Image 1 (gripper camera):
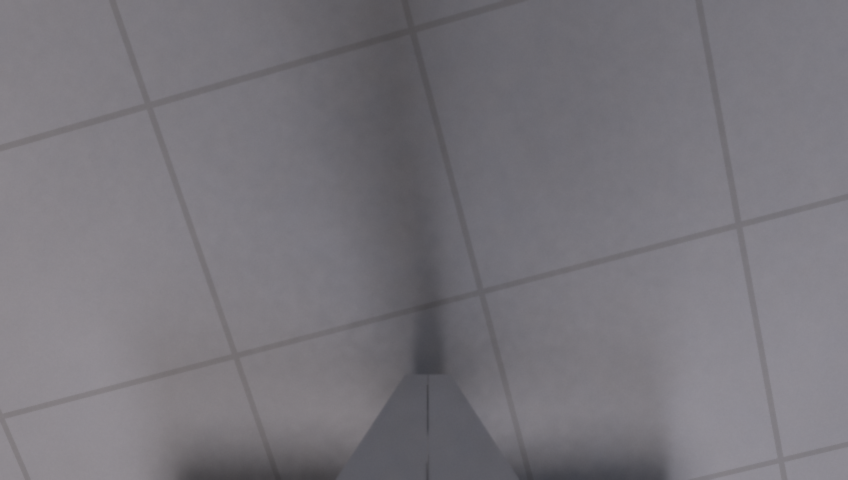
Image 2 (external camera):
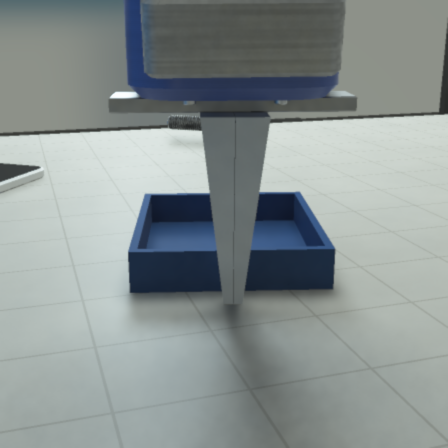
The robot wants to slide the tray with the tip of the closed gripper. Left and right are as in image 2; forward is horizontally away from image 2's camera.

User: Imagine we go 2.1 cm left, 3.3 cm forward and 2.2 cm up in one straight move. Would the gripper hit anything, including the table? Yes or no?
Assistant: Yes
